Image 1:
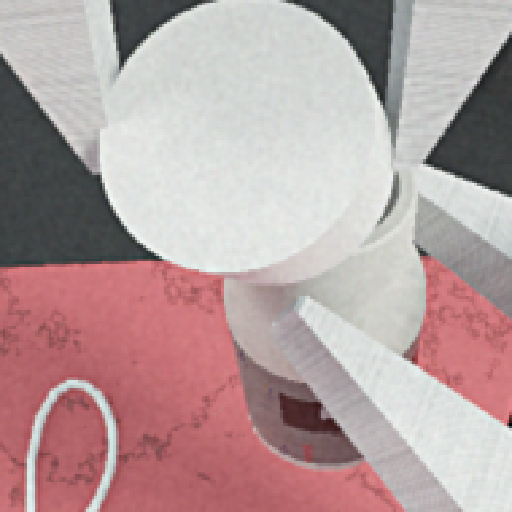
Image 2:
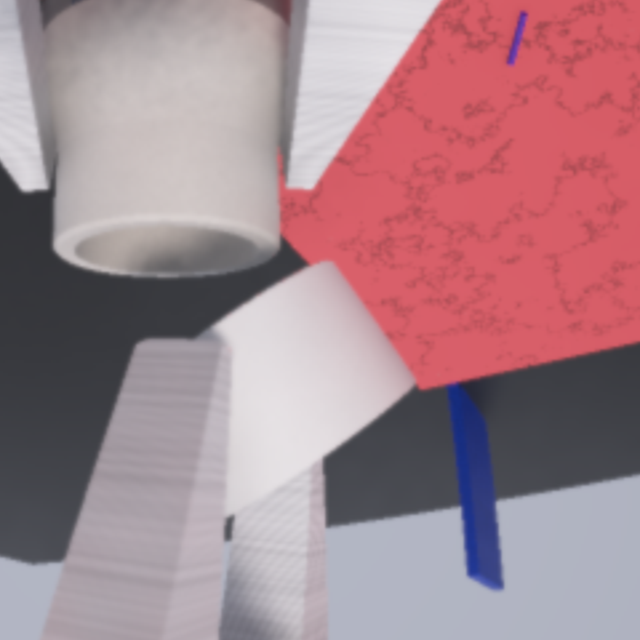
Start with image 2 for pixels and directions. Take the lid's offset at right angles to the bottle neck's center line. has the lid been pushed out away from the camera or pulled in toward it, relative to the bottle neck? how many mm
pushed out away from the camera, 4.7 mm
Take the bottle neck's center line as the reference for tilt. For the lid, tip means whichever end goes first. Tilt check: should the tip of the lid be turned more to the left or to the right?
right
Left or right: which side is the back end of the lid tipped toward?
Right
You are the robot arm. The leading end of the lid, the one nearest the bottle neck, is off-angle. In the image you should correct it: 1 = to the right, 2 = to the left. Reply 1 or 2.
1
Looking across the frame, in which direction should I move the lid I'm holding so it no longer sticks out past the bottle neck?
To the left.
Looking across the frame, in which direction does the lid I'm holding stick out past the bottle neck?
To the right.
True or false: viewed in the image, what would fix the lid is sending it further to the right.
False
